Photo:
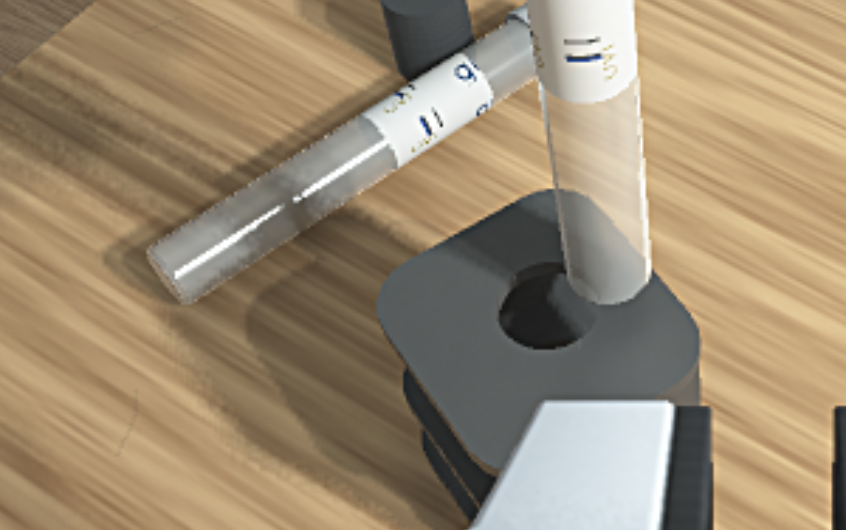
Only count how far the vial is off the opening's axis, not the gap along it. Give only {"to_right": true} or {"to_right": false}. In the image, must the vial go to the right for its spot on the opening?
{"to_right": false}
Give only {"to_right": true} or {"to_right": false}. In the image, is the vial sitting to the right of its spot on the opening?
{"to_right": true}
